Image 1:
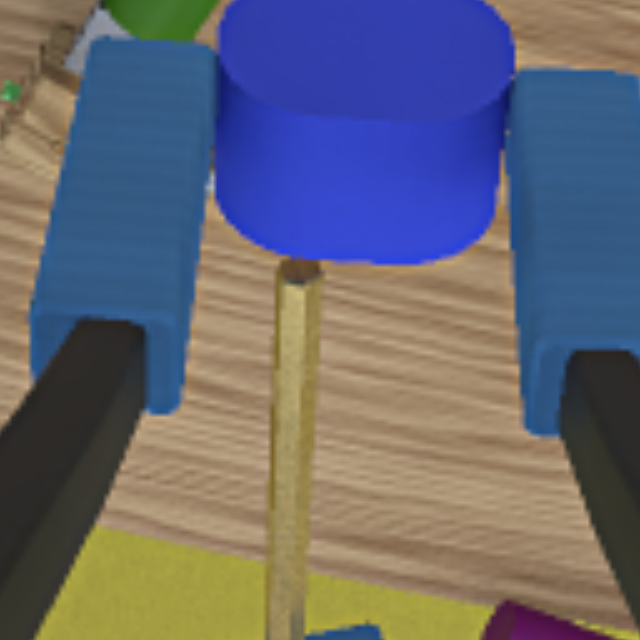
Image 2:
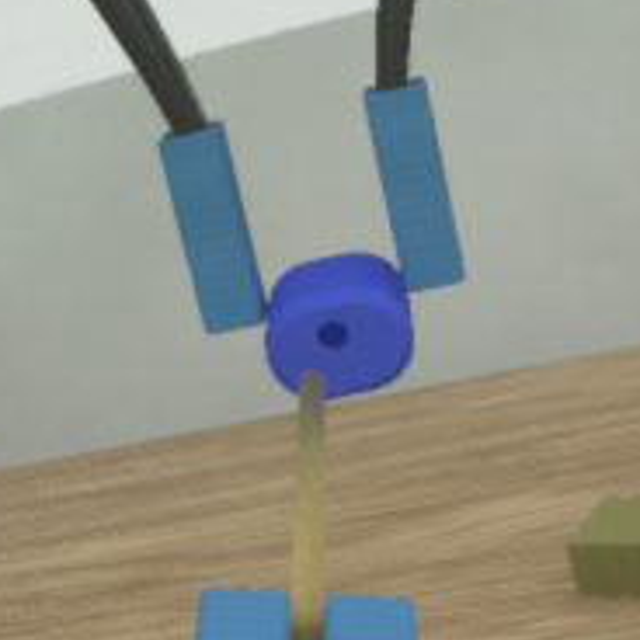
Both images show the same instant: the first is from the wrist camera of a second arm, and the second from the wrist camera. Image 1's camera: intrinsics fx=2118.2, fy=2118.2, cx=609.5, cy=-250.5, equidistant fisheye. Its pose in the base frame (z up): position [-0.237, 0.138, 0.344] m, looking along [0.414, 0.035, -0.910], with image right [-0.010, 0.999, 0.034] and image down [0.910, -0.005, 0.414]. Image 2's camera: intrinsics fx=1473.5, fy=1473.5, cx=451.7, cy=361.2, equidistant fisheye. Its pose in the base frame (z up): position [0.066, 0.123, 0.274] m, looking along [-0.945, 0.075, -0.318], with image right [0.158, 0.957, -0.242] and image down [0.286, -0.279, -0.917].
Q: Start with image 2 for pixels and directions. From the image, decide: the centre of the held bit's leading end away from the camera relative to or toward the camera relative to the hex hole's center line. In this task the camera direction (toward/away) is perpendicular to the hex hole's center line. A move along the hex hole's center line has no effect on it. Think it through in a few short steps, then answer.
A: Image 2: leading end at (312, 380), hex hole at (333, 335)
Image 1: leading end at (300, 268), hex hole at (348, 222)
Let g be the gap along the axis, d the offset away from image 2's camera, and s the offset to the right in image 2
s ≈ -2.8 mm
In image 2 it looks 6.3 mm out along the axis: 0.4 g + 0.92 d + 0.01 s = 6.3
In image 1 it looks 4.0 mm out along the axis: 0.72 g - 0.67 d - 0.18 s = 4.0
Solving: g = 8.0 mm, d = 3.4 mm
Answer: away
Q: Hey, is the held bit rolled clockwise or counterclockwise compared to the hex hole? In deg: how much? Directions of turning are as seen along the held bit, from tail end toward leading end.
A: Can't tell exactly from this view: probably between 36 degrees clockwise and 4 degrees clockwise. A closer look or another angle would help.
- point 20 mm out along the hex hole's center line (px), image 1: (336, 393)
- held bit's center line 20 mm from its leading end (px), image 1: (292, 428)
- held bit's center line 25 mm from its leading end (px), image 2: (310, 466)
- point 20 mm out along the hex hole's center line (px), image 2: (333, 396)
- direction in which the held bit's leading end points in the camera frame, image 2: [-0.07, -0.42, 0.91]
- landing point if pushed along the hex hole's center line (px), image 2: (313, 356)
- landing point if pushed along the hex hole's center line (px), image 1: (304, 196)
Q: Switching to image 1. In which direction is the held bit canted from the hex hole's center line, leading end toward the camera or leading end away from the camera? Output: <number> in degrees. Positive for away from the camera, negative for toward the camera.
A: 0
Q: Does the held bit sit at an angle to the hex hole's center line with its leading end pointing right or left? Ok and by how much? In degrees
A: 0 degrees
